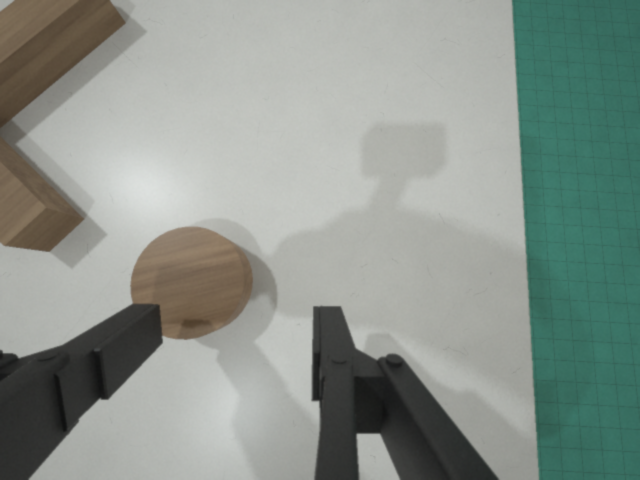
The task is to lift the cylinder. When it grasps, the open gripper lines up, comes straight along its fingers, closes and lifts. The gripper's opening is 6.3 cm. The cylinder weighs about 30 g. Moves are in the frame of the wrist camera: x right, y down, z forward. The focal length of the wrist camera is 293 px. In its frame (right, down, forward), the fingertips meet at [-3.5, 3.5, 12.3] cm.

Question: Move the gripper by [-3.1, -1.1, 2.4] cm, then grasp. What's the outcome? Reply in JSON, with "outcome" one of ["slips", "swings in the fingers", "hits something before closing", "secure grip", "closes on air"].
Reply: {"outcome": "secure grip"}

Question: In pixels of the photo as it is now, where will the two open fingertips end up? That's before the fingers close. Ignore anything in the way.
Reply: [125, 287] and [251, 289]

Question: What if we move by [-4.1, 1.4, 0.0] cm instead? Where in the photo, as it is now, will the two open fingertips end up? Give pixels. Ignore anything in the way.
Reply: [64, 356] and [216, 357]
